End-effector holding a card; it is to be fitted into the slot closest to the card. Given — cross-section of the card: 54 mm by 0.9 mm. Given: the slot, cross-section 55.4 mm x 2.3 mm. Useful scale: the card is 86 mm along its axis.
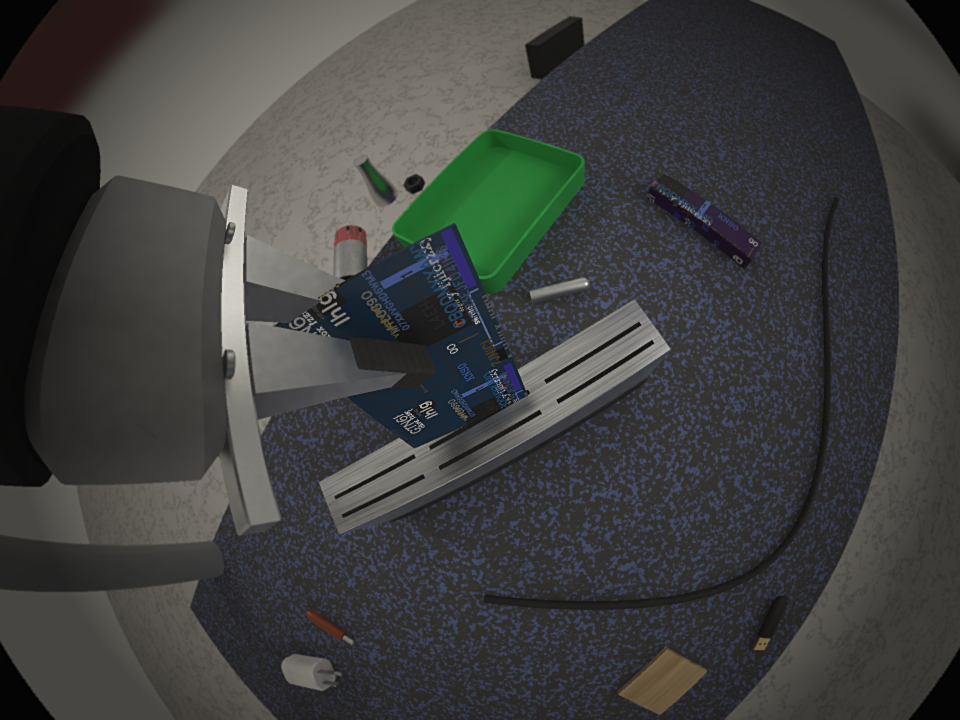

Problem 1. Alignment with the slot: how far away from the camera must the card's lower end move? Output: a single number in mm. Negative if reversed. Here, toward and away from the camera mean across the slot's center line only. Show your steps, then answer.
Tip at (469, 422), slot at (478, 420)
Gap along the axis ≈ 17.8 mm
Pushed straight in, it lands at (479, 426)
Its miss has a component of 3.9 px towards the camera
Scale that way ≈ 2.05 px/mm
Offset = 3.9 / 2.05 = 1.9 mm
=> 1.9

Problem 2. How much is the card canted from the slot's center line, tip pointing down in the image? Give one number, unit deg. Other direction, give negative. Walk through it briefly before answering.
Tip at (469, 422)
50 mm back along its center line: (417, 358)
If it were straight, that would be at (423, 403)
The difference has a component of 39.7 px up in the image
At about 3.37 px/mm, that's 39.7 / 3.37 = 11.8 mm
Its tail end leans asin(11.8 / 50) = 14° that way, so its tip points down in the image
=> 14

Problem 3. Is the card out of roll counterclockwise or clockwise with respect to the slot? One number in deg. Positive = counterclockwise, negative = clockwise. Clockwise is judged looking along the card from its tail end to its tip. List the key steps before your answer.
Across its tip, its midline runs from (417, 446) to (524, 396)
Matched to the slot, that would run from (418, 449) to (523, 393)
So it's rolled about 3° clockwise
=> -3

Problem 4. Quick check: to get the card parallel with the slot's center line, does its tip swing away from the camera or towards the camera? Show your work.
Tip at (469, 422)
50 mm back along its center line: (417, 358)
If it were straight, that would be at (423, 403)
The difference has a component of 27.6 px away from the camera
At about 3.0 px/mm, that's 27.6 / 3.0 = 9.2 mm
Its tail end leans asin(9.2 / 50) = 11° that way, so its tip points towards the camera
=> Away
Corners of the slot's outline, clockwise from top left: (428, 445), (527, 389), (530, 393), (430, 449)
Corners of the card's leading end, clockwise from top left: (416, 445), (524, 395), (525, 397), (417, 447)
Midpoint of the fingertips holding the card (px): (411, 342)
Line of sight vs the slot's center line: 16 degrees
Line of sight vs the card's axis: 30 degrees
